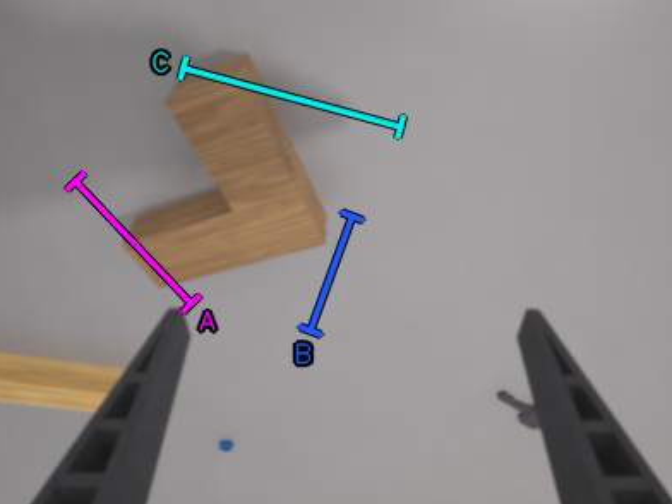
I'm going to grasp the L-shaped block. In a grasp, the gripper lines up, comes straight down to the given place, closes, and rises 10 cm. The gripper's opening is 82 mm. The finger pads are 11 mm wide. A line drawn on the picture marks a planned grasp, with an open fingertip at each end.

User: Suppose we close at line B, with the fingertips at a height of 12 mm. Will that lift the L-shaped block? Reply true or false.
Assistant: false
